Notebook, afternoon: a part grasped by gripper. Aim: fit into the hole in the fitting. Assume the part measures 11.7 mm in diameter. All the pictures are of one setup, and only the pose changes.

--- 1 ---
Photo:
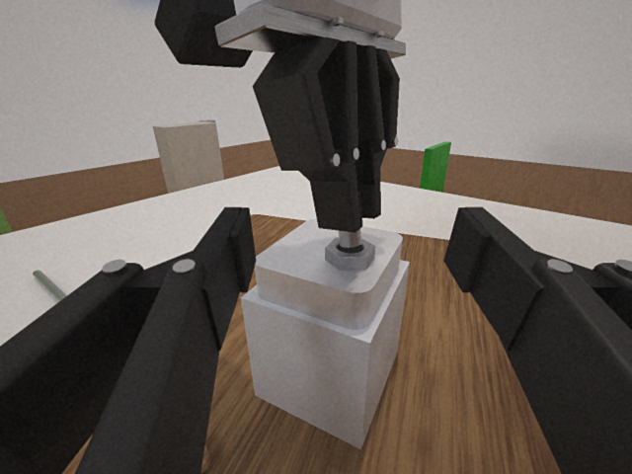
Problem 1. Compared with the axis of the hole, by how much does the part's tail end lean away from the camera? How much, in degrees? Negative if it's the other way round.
4.1

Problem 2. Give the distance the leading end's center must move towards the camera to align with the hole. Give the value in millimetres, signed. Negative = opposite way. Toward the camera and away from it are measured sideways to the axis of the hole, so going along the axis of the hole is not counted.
-2.6
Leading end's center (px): (350, 243)
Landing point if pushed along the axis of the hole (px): (350, 248)
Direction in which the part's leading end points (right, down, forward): [0.13, 0.93, 0.35]

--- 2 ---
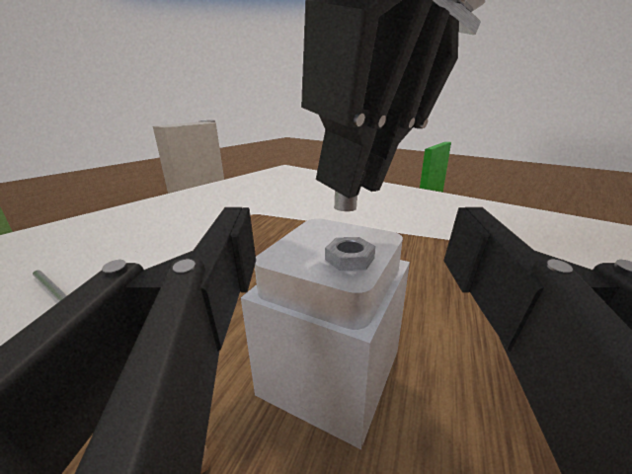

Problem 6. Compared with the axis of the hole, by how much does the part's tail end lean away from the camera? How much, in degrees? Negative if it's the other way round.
3.6

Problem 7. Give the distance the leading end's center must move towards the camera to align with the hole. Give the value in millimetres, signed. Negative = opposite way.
2.0
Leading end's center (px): (345, 208)
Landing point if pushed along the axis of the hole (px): (344, 244)
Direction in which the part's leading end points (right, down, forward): [-0.02, 0.93, 0.37]

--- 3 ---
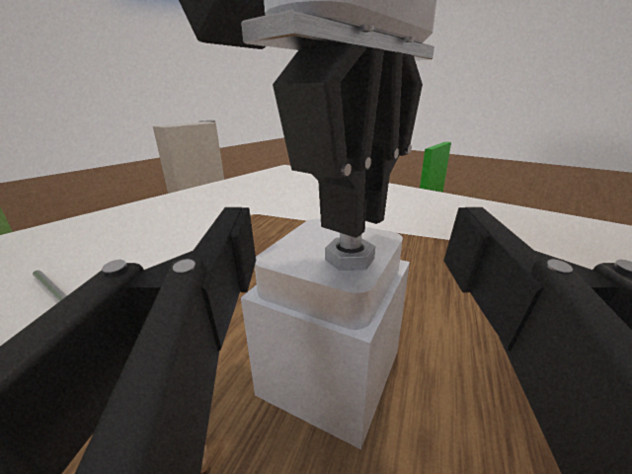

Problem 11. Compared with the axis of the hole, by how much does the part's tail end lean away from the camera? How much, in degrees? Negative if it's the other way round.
0.0

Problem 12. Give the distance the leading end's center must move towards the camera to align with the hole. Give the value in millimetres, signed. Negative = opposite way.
0.0
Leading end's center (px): (350, 244)
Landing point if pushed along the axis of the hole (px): (350, 246)
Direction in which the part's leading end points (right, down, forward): [0.01, 0.90, 0.43]

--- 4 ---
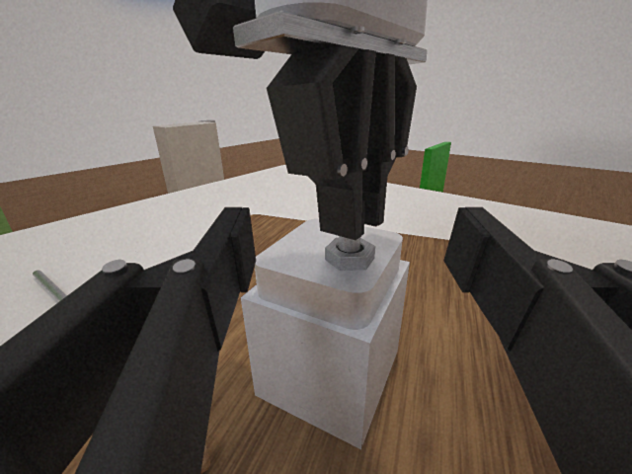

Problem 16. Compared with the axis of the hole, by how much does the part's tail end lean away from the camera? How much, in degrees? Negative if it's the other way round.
-2.2

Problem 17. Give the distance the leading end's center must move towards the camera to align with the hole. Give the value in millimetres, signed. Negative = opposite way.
-1.5
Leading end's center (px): (348, 246)
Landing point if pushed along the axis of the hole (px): (348, 247)
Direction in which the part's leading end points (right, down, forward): [-0.02, 0.88, 0.47]

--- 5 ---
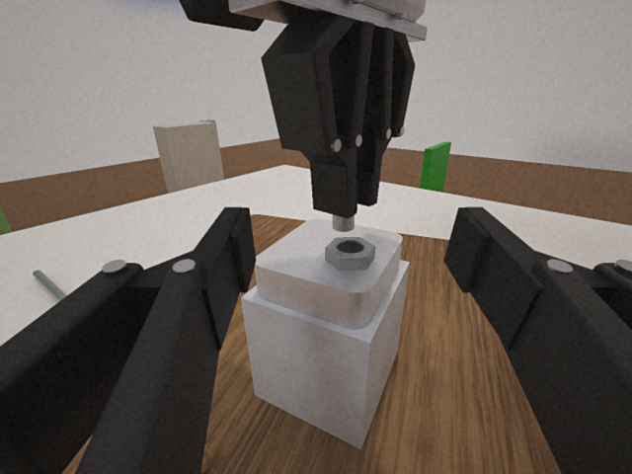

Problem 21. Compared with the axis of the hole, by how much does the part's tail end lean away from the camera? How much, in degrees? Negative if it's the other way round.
0.0

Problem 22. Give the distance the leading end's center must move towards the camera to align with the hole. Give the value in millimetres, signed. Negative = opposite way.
2.3
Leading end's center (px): (343, 227)
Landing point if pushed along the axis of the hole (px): (342, 244)
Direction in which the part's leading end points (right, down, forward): [0.01, 0.90, 0.43]
